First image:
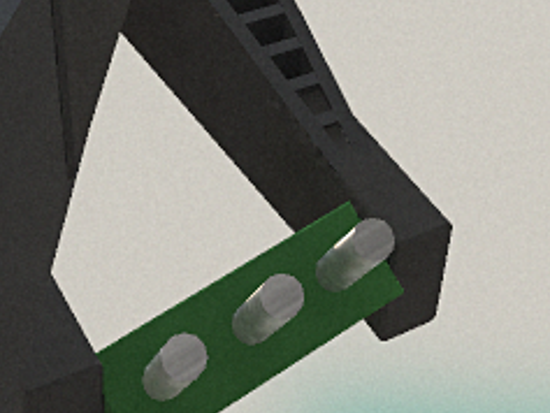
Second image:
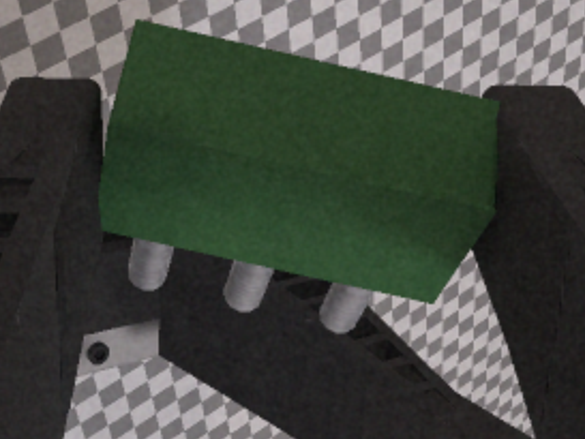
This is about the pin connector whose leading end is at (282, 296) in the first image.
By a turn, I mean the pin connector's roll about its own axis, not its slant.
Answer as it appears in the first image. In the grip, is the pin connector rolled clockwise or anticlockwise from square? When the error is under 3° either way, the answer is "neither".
anticlockwise
